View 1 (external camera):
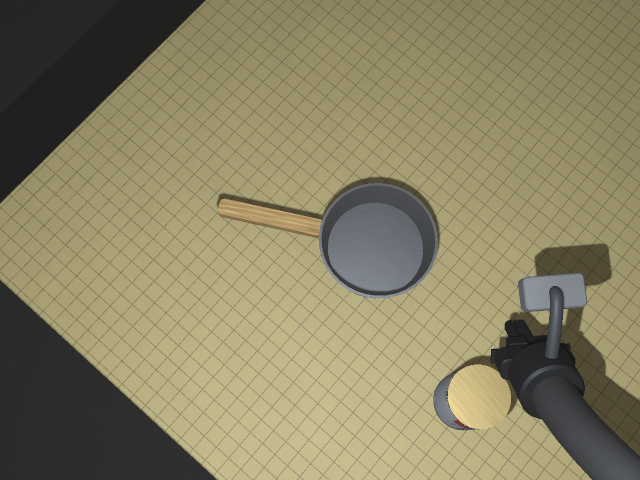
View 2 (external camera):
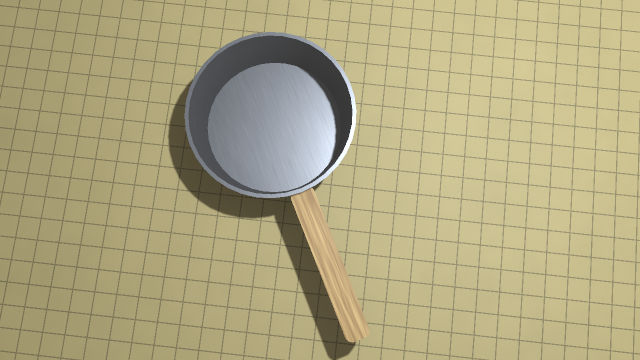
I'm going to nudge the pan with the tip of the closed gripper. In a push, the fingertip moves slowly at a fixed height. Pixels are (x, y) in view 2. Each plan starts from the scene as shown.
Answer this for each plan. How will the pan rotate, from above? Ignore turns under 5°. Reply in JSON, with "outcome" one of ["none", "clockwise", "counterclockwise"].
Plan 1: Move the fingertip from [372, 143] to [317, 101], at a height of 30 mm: {"outcome": "counterclockwise"}
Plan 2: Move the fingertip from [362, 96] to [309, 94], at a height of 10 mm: {"outcome": "counterclockwise"}
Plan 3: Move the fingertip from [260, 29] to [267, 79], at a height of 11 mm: {"outcome": "none"}
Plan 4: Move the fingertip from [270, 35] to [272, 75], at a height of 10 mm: {"outcome": "none"}
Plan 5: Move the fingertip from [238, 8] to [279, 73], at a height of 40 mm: {"outcome": "clockwise"}
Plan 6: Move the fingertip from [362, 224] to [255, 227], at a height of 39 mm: {"outcome": "clockwise"}
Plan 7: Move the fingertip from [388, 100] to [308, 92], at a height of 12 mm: {"outcome": "counterclockwise"}
